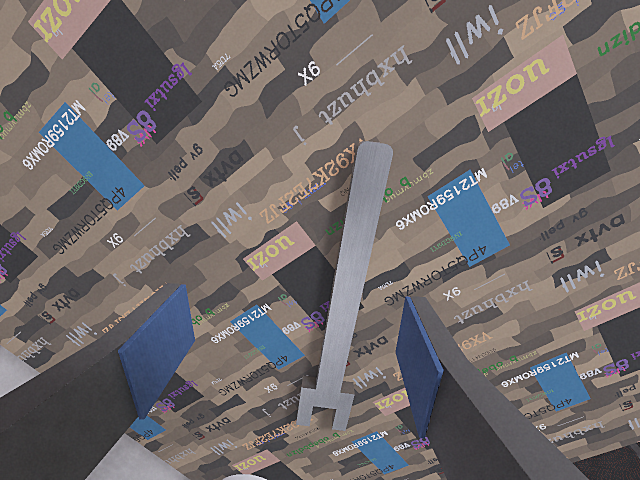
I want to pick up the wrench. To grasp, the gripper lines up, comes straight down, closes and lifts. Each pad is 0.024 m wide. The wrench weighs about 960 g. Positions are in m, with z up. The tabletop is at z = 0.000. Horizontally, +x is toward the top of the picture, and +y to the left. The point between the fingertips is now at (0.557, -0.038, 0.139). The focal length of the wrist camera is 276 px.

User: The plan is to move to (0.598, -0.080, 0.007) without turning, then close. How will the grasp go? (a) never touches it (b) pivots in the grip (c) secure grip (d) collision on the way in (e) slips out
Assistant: b

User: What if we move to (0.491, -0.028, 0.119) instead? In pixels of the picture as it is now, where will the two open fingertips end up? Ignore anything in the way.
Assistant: (213, 393) and (356, 403)

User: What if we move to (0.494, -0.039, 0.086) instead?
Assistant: (252, 344) and (371, 351)

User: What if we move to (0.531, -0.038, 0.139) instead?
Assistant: (202, 368) and (392, 379)

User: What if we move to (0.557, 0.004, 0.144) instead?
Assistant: (64, 319) and (277, 332)

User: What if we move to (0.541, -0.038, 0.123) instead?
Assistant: (214, 320) and (387, 330)

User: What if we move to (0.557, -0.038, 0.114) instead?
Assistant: (218, 277) and (386, 286)

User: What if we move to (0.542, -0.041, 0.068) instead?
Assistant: (254, 261) and (375, 267)
